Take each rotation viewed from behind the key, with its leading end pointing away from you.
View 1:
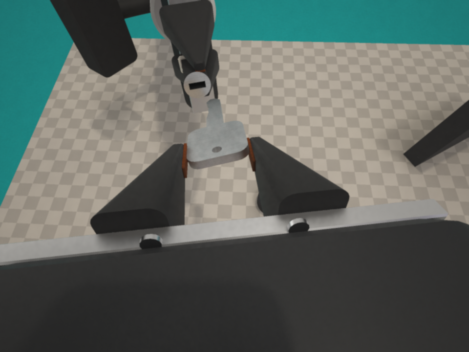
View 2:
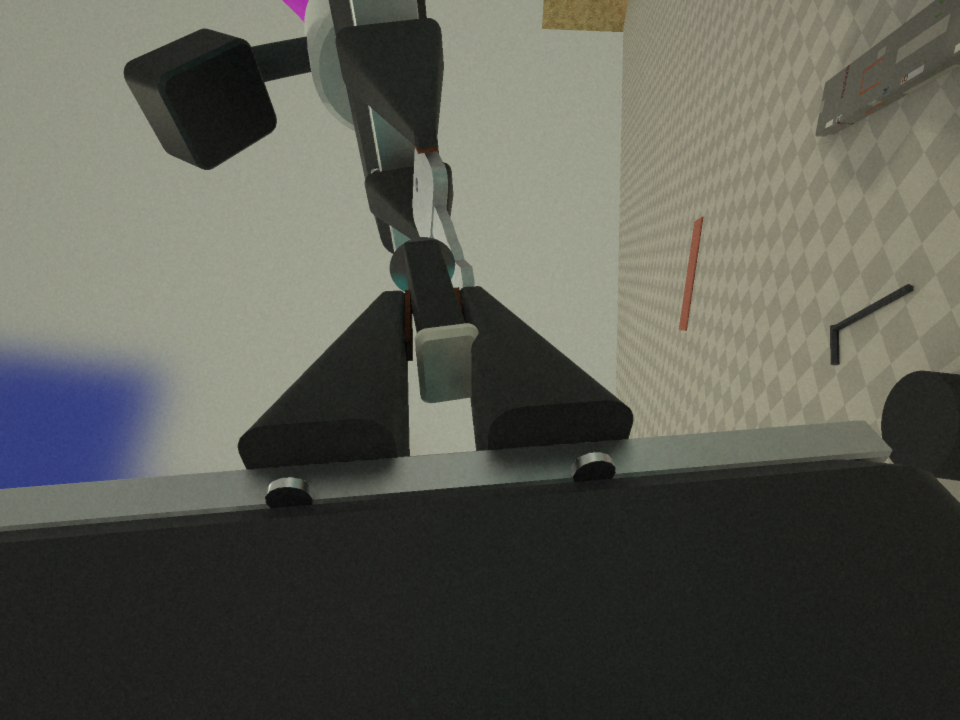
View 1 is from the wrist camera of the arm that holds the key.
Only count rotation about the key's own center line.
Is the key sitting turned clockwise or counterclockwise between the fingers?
counterclockwise
